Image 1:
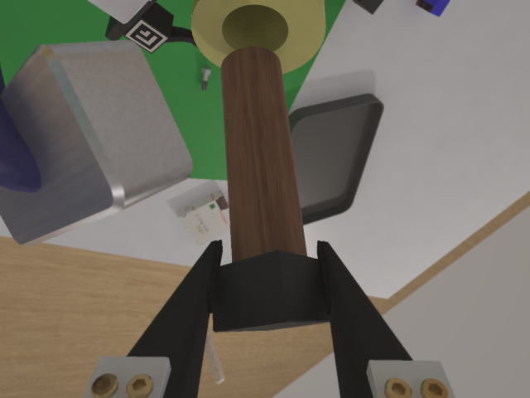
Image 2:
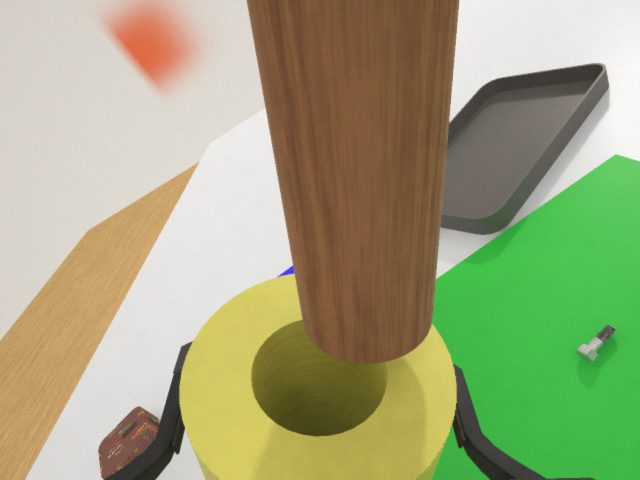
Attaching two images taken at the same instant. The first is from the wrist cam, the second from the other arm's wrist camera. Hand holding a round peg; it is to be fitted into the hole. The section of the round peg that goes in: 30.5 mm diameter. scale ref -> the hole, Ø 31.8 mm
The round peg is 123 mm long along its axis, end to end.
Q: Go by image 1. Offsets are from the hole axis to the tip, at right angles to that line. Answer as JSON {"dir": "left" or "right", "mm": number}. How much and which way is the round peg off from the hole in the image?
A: {"dir": "left", "mm": 1.6}
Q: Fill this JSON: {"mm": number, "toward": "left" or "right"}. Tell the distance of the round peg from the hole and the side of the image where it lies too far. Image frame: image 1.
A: {"mm": 1.6, "toward": "left"}
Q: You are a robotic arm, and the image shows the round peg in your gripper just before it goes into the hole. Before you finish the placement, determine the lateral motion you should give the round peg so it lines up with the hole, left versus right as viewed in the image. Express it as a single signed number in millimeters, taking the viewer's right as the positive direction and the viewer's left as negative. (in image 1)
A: +1.6 mm
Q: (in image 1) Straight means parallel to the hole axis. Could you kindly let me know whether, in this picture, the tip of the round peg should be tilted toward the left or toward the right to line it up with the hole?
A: The tip should be tilted toward the right.
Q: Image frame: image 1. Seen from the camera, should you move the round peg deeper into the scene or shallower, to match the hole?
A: Shallower
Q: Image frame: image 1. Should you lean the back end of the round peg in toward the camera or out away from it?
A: away
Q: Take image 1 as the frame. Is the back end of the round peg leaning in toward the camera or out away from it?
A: toward
